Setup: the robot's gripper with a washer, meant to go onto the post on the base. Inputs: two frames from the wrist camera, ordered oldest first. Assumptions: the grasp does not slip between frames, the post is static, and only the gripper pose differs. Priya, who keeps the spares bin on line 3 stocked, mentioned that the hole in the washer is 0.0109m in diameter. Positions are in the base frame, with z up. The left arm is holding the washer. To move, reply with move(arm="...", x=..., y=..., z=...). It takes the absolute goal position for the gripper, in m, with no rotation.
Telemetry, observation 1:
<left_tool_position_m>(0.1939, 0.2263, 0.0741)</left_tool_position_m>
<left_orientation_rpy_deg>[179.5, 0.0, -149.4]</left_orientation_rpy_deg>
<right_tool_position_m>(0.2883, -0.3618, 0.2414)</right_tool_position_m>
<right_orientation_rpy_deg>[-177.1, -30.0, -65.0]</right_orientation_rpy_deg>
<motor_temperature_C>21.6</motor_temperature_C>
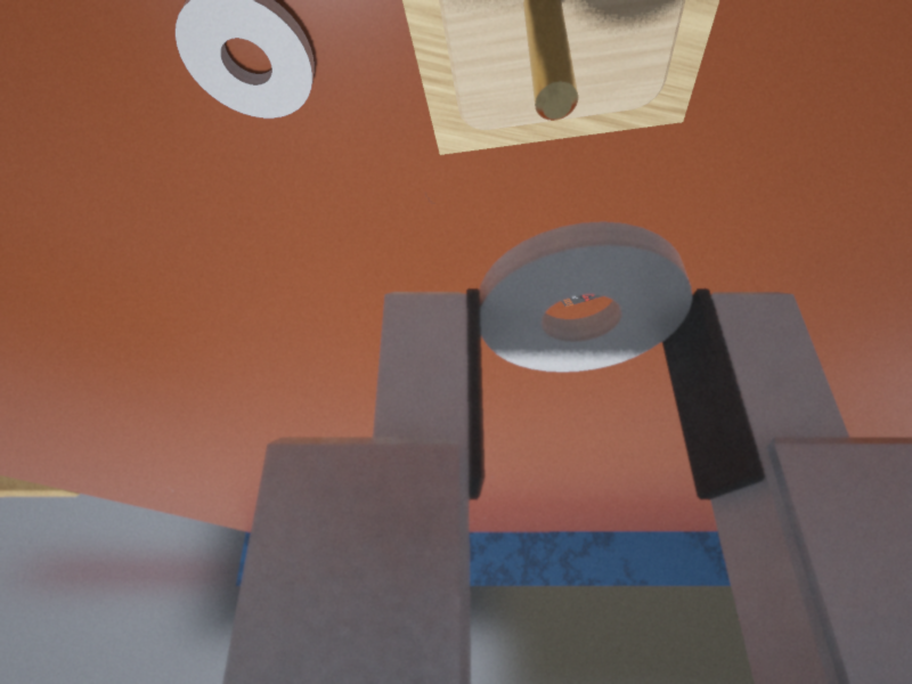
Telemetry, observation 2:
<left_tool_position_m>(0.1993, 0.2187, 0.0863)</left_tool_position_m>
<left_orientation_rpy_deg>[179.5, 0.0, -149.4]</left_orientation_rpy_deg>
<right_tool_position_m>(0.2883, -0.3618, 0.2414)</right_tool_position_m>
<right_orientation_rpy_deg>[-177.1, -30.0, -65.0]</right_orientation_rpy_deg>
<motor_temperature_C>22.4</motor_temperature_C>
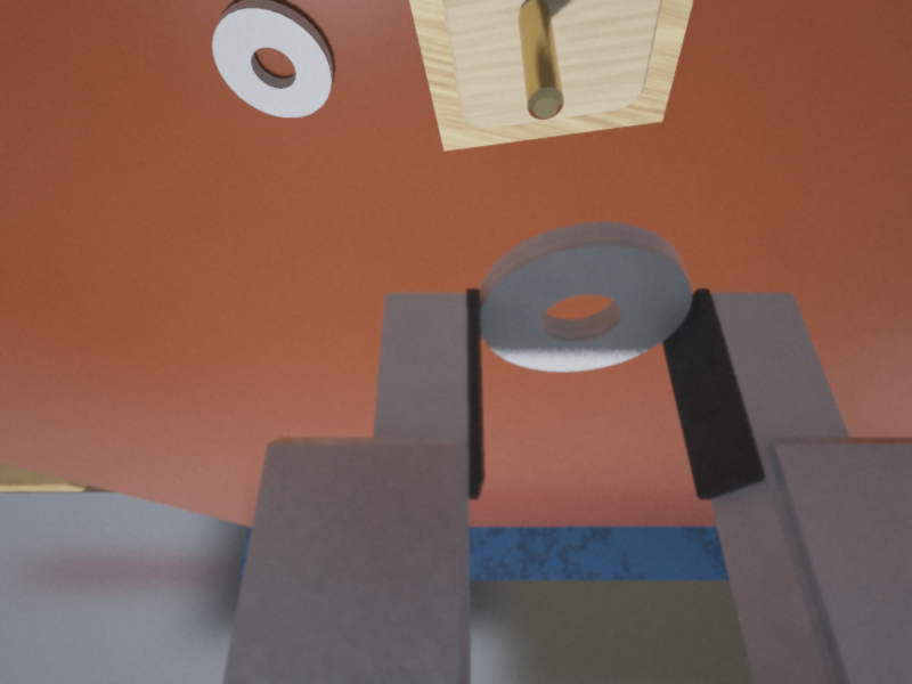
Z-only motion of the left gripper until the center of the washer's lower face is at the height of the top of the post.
move(arm="left", x=0.1993, y=0.2187, z=0.0411)
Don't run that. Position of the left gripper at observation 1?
(0.1939, 0.2263, 0.0741)
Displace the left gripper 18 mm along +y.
move(arm="left", x=0.1993, y=0.2367, z=0.0863)
